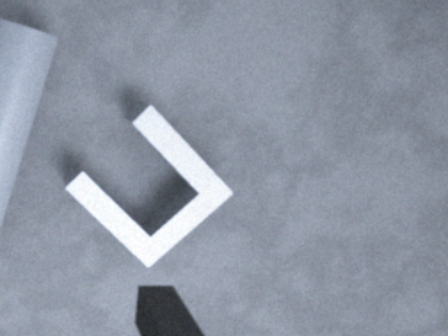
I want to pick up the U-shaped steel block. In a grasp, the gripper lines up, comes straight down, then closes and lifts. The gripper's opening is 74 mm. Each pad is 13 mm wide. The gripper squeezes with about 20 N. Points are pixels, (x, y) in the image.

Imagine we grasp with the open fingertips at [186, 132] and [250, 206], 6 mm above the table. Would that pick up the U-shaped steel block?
No
